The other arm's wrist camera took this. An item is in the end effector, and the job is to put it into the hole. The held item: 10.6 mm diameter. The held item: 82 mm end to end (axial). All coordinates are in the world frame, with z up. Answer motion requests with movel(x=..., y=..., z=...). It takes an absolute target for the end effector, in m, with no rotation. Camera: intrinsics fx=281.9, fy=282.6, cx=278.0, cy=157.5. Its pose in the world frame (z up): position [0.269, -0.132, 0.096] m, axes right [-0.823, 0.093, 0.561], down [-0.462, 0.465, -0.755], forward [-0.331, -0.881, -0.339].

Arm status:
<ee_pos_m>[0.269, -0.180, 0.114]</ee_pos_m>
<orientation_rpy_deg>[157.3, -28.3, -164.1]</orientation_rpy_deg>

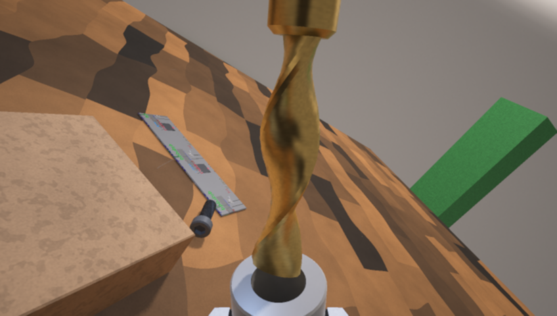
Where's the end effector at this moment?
[0.269, -0.180, 0.114]
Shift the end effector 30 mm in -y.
movel(x=0.269, y=-0.210, z=0.114)
